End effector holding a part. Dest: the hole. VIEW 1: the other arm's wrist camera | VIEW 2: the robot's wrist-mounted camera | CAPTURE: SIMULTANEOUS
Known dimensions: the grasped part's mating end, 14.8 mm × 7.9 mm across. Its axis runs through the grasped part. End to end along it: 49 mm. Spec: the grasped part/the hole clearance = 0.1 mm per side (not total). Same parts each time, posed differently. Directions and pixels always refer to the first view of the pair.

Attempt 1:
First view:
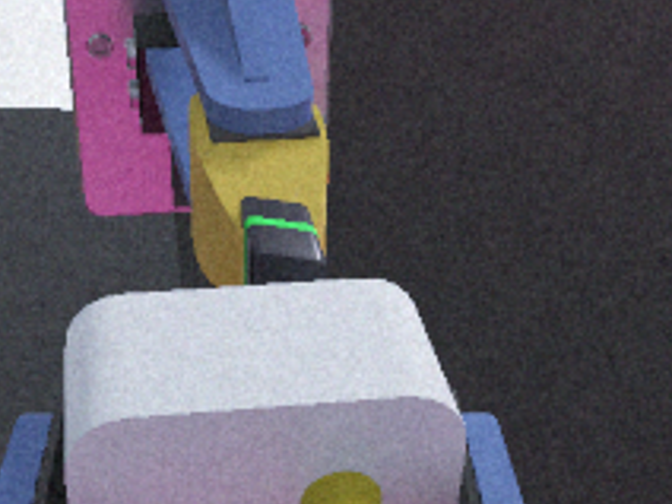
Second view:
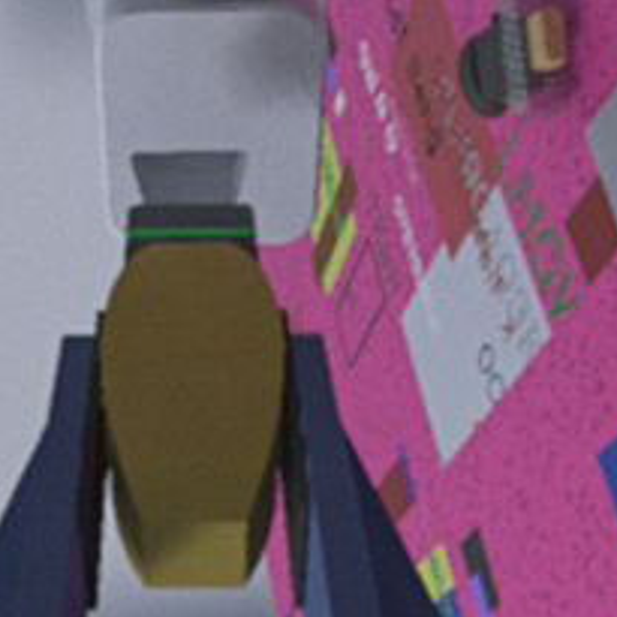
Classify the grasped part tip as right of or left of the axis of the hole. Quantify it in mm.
0 mm
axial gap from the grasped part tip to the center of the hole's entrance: 12 mm

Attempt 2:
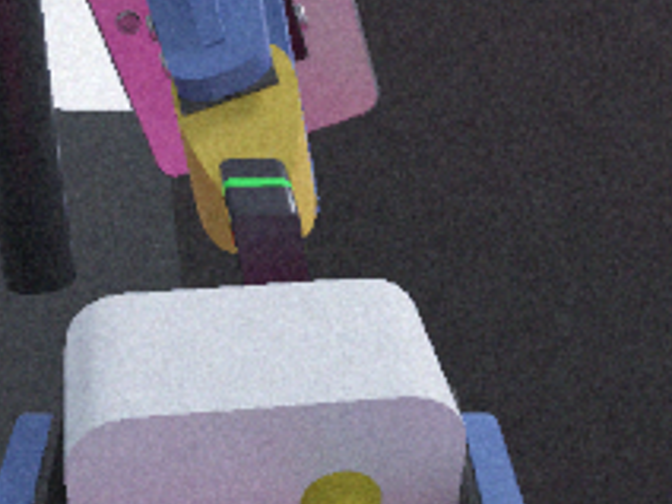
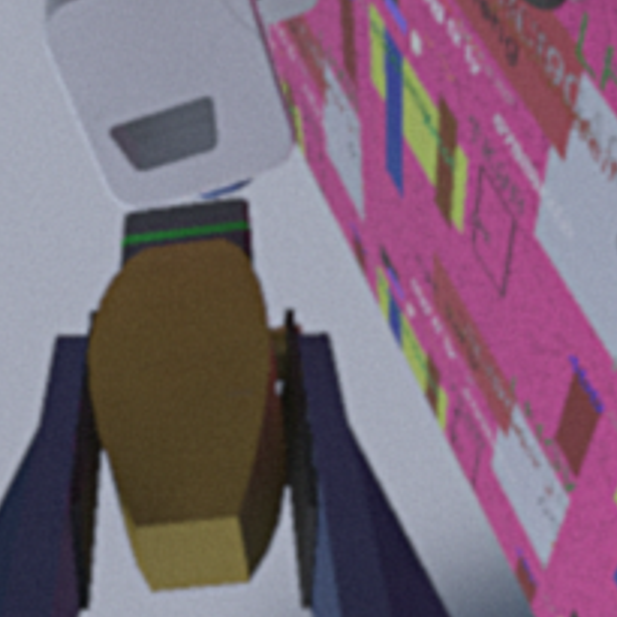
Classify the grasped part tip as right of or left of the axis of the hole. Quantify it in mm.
0 mm
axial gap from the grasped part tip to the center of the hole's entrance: 25 mm

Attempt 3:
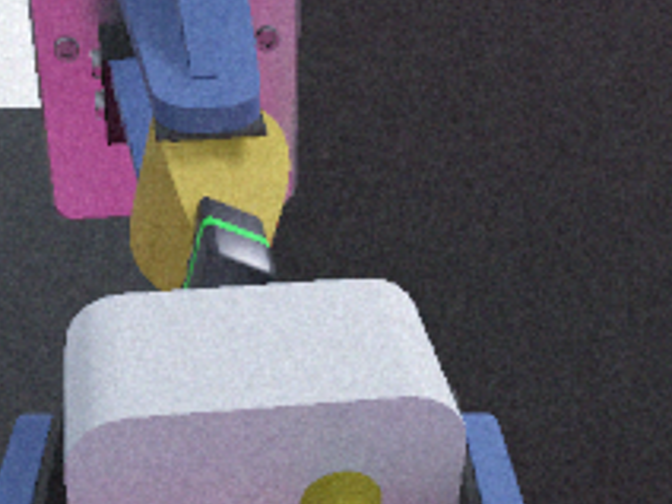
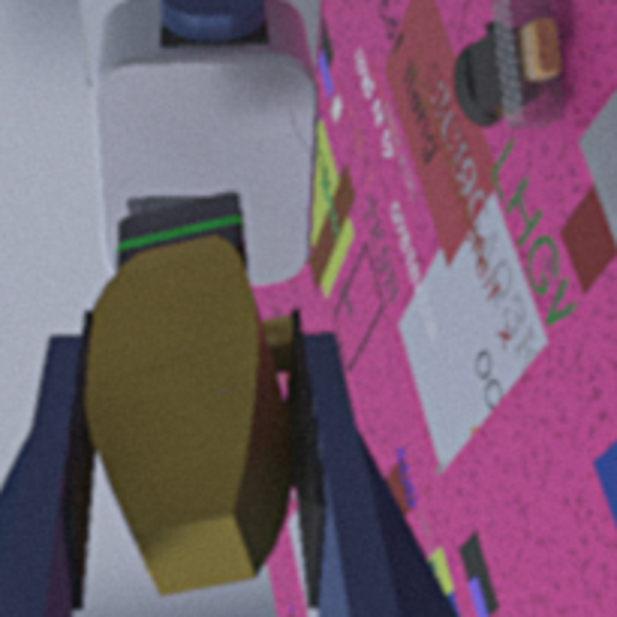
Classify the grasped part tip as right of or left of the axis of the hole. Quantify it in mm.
6 mm left
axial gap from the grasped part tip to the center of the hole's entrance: 11 mm

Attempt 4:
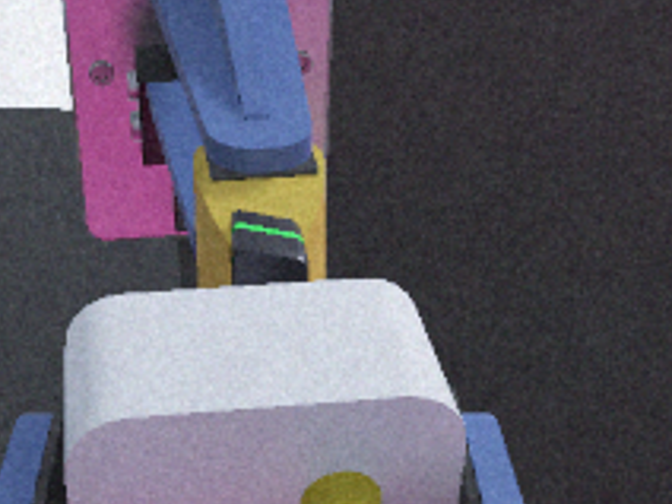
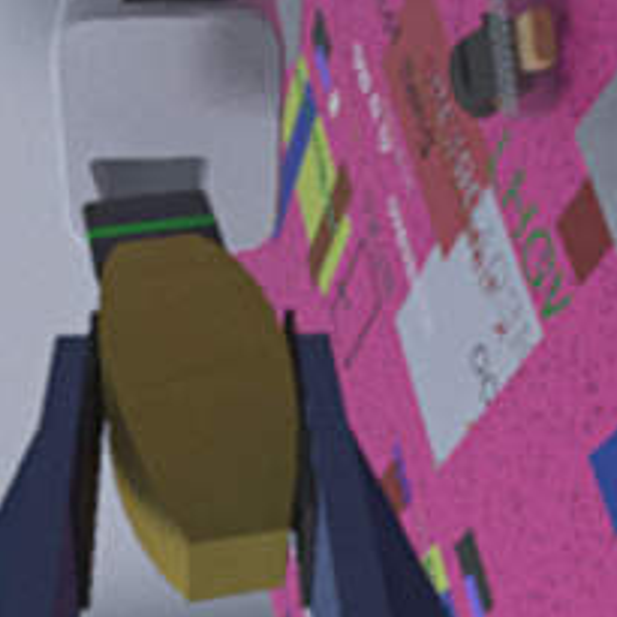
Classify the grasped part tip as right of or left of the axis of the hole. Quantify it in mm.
2 mm left
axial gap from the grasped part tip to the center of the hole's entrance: 11 mm

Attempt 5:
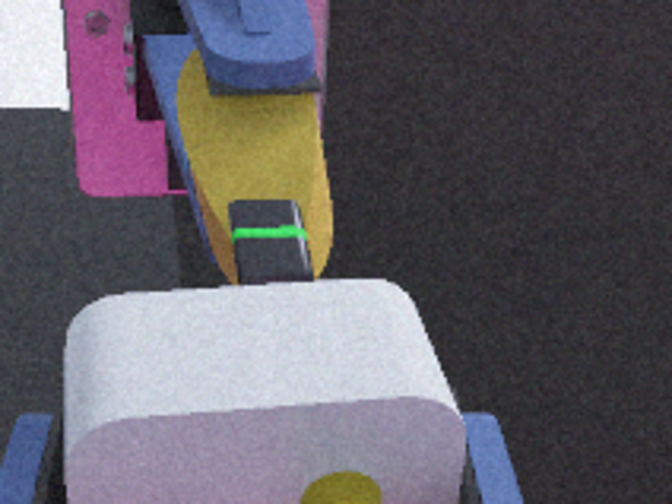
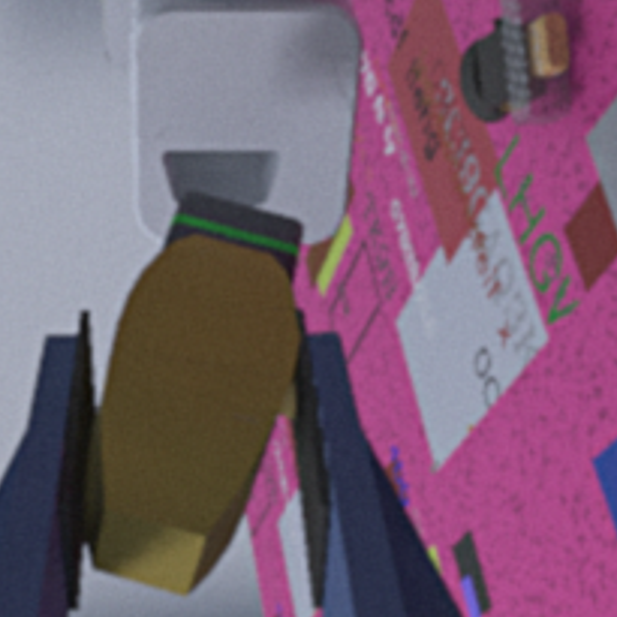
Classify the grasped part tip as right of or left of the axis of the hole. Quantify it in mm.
1 mm left
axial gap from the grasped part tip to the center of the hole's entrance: 13 mm

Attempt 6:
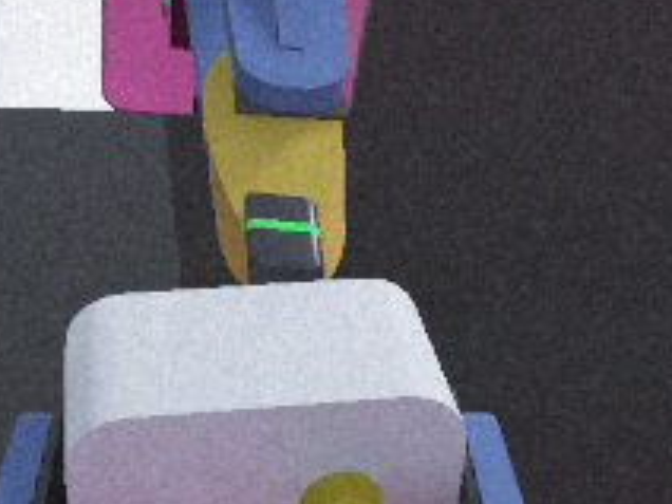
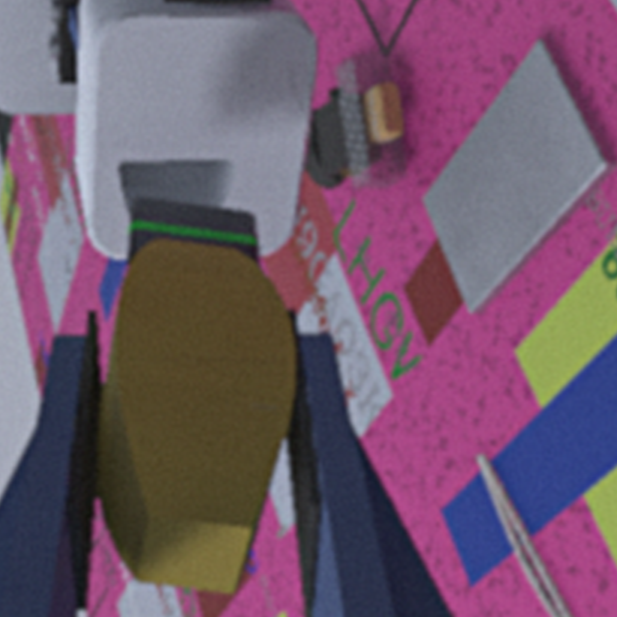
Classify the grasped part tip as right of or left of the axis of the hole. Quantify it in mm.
0 mm
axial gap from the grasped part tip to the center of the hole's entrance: 11 mm
